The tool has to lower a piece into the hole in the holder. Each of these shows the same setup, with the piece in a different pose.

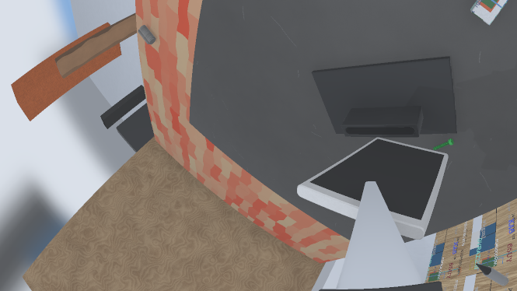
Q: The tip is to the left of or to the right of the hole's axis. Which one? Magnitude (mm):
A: 27 mm right
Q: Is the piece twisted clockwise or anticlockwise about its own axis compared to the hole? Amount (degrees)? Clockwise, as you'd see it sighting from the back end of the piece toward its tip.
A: 14° clockwise
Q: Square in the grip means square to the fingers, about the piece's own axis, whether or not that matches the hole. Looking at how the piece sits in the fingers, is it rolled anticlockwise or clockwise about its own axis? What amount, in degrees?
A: 2° anticlockwise
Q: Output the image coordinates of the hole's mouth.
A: (378, 131)
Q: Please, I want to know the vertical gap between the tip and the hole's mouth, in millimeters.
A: 11

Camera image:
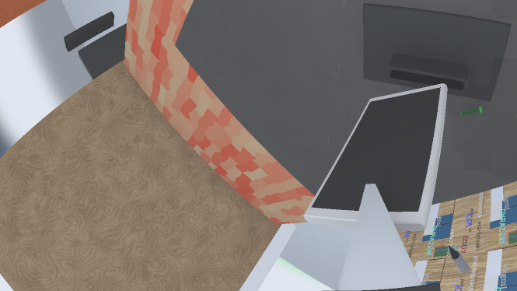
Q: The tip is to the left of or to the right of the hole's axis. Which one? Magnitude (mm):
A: 11 mm left
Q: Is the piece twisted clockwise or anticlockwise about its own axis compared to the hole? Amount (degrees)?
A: 25° anticlockwise
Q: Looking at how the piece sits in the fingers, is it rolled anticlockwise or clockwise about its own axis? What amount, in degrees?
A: 23° anticlockwise
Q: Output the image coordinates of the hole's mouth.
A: (426, 80)
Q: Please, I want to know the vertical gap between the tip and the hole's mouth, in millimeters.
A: 23

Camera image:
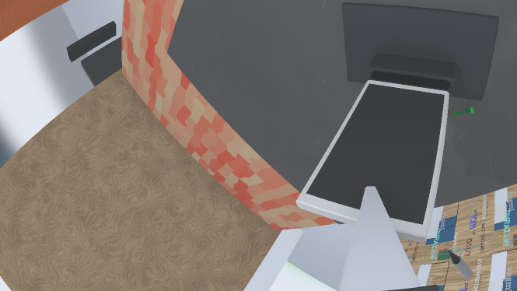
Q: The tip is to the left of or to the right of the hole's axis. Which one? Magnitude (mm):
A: 0 mm
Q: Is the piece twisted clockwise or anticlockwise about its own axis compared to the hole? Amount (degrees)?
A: 0°
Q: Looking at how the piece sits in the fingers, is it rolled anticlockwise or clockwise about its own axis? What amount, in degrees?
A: 0°
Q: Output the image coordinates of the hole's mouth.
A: (410, 80)
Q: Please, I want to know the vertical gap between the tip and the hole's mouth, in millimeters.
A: 11

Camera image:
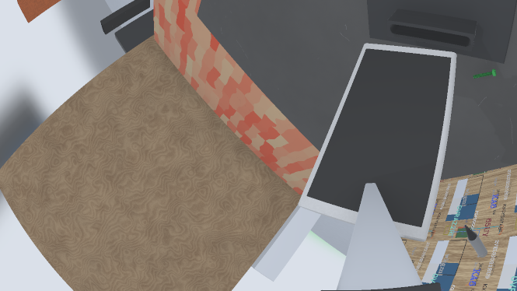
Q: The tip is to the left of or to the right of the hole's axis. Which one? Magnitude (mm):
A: 6 mm left
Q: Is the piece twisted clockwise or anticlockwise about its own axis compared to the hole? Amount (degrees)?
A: 0°
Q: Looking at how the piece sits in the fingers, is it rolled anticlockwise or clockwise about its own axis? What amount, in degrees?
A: 1° anticlockwise
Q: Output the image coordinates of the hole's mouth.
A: (429, 35)
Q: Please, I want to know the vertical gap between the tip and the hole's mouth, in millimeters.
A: 31

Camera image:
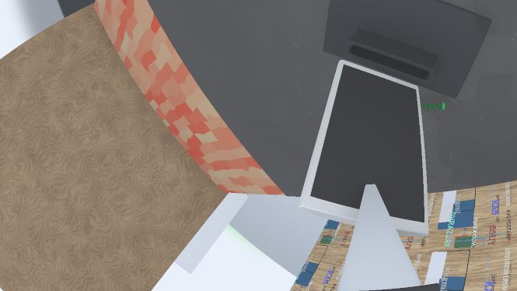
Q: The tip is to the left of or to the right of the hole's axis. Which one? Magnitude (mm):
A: 2 mm left
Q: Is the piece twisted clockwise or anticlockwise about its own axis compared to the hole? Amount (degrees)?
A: 9° clockwise
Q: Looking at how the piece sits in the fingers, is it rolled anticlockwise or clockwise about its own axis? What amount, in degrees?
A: 22° clockwise
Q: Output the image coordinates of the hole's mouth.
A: (388, 62)
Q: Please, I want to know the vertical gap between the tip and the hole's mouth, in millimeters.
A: 10
